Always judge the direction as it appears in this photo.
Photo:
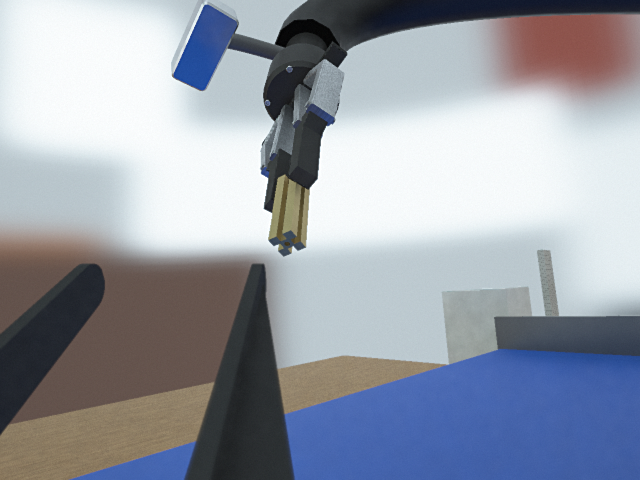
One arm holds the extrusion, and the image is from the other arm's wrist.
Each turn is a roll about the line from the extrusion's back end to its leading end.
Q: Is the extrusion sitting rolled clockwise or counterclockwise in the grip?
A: Clockwise
